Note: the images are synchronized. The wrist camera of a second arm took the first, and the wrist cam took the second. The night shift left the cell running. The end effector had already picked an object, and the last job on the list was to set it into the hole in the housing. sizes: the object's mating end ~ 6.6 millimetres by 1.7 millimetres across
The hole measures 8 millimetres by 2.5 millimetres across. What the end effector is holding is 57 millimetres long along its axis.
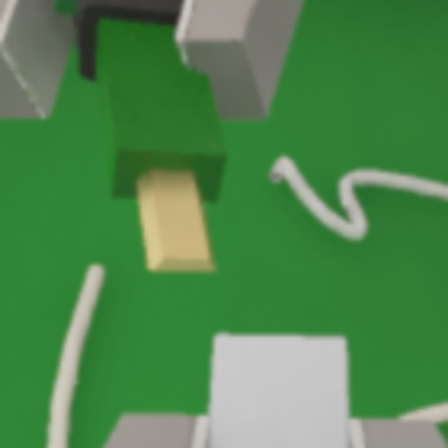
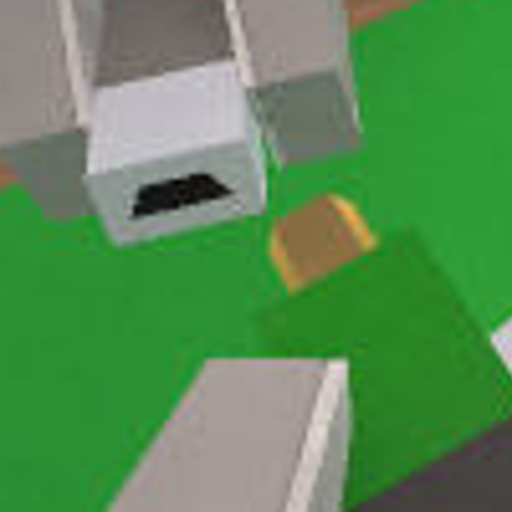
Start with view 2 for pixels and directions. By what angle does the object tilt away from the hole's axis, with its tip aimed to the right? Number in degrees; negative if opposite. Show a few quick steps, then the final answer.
Tip at (304, 216)
30 mm back along its center line: (445, 469)
If it were straight, that would be at (340, 509)
The difference has a component of 106.3 px to the right
At about 18.76 px/mm, that's 106.3 / 18.76 = 5.7 mm
Its rear end leans asin(5.7 / 30) = 11° that way, so its tip points to the left
Answer: -11
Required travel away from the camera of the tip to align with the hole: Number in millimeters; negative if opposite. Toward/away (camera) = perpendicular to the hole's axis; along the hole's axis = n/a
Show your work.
View 2: tip at (304, 216), hole at (178, 193)
View 1: tip at (185, 264), hole at (280, 358)
Let g be the gap along the axis, d the offset away from view 2's camera, and s the offset to the right in view 2
s ≈ 8.7 mm
In view 2 it looks 1.3 mm out along the axis: 0.51 g + 0.86 d - 0.06 s = 1.3
In view 1 it looks 8.9 mm out along the axis: 0.79 g - 0.6 d - 0.15 s = 8.9
Solving: g = 10.0 mm, d = -3.8 mm
Answer: +3.8
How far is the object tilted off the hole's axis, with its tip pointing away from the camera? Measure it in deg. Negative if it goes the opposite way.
+3
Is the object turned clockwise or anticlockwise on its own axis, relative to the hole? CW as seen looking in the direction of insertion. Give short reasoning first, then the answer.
Across its tip, its midline runs from (263, 239) to (345, 193)
Matched to the hole, that would run from (260, 232) to (348, 200)
So it's rolled about 12° anticlockwise
Answer: Anticlockwise
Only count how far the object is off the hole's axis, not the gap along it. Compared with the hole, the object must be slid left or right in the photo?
Left
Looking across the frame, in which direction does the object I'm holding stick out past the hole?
To the right.
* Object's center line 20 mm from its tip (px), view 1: (160, 130)
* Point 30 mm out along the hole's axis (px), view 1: (283, 145)
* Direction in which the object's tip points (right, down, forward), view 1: [0.21, 0.82, -0.54]
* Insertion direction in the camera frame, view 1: [0.01, 0.82, -0.57]
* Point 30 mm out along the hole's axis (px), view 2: (177, 454)
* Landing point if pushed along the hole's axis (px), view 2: (296, 145)
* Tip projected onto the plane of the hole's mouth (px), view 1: (177, 345)
